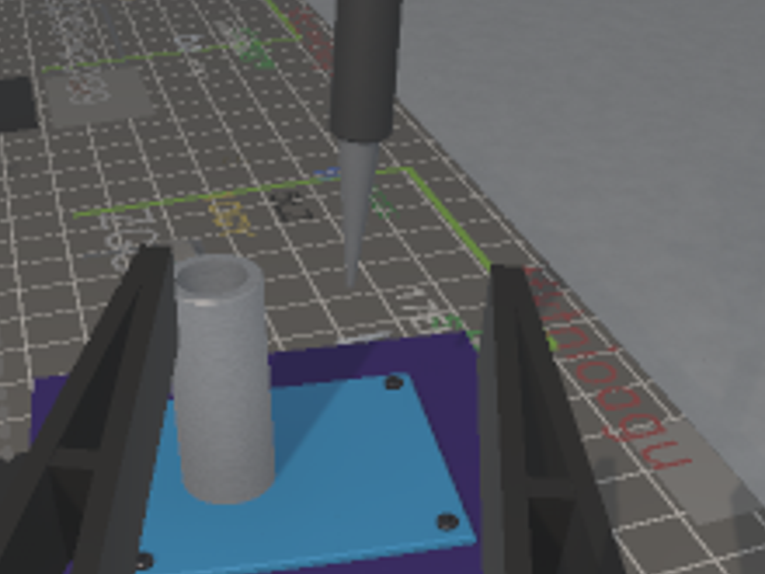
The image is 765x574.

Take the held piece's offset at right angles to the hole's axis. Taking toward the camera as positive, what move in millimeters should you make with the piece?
-10 mm
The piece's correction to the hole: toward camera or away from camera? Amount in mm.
Away from camera, 10 mm.
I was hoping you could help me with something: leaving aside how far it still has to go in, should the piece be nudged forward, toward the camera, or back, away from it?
back
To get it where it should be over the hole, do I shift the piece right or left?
left
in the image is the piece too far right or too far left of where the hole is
too far right
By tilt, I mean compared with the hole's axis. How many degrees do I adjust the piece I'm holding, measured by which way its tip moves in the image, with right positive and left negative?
5°
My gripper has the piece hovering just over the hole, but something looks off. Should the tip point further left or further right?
Further right.
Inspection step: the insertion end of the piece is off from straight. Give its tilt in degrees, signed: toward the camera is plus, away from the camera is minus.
4°
